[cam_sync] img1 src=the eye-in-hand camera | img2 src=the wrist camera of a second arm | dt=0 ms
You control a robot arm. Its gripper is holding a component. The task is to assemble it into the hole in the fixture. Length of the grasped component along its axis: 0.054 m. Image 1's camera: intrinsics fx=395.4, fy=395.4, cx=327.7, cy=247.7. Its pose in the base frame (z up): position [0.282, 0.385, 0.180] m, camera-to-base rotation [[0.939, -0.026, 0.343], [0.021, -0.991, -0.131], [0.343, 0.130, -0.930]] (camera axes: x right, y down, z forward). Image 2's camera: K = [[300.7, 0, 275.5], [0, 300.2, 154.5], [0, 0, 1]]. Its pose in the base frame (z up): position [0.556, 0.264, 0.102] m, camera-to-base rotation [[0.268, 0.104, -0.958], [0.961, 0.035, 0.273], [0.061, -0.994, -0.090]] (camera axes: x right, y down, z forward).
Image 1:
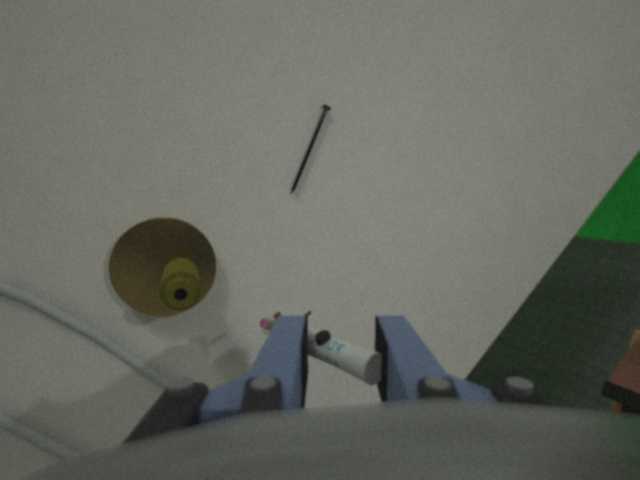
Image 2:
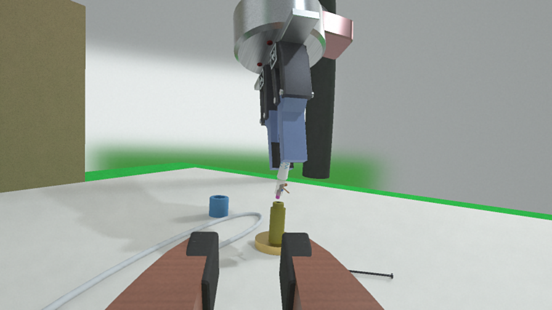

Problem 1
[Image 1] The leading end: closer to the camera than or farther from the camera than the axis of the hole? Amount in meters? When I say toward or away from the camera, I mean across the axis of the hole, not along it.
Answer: Farther, 0.018 m
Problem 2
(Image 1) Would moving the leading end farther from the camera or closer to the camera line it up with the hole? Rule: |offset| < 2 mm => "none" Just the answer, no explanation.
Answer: Closer
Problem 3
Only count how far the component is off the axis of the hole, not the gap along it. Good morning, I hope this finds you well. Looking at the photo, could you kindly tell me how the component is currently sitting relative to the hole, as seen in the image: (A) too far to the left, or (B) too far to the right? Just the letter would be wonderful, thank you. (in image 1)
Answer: B
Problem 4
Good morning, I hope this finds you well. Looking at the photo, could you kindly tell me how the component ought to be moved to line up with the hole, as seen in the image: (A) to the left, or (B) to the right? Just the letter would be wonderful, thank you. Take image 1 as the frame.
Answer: A
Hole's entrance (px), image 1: (180, 294)
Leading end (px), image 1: (263, 322)
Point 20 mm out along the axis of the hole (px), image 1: (180, 309)
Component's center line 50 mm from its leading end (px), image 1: (364, 364)
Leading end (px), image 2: (277, 197)
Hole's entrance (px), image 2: (278, 202)
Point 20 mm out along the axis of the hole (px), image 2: (279, 182)
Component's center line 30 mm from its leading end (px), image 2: (284, 168)
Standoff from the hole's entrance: 0.012 m
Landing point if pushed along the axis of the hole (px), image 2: (276, 210)
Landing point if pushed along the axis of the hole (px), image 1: (258, 313)
